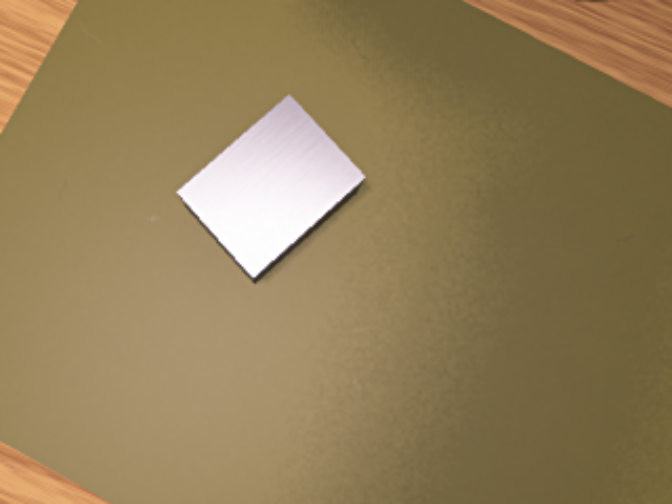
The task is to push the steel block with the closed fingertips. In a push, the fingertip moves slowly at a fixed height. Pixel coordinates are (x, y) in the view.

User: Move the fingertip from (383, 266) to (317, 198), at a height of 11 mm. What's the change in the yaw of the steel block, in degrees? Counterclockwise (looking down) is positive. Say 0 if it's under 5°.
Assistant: 24
